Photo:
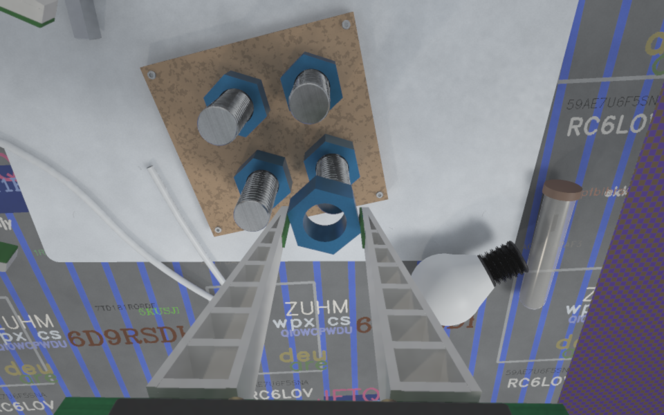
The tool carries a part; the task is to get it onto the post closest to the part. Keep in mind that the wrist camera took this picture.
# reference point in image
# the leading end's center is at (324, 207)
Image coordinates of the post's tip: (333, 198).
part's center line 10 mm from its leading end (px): (324, 216)
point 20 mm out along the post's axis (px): (334, 216)
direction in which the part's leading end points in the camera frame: [-0.01, -0.44, 0.90]
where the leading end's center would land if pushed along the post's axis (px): (324, 203)
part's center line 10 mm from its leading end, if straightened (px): (324, 216)
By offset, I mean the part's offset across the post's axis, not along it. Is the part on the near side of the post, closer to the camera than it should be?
No
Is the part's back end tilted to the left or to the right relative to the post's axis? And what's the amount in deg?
0 degrees
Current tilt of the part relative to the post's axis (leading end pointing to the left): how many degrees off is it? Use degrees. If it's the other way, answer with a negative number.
0
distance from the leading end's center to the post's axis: 5.2 mm
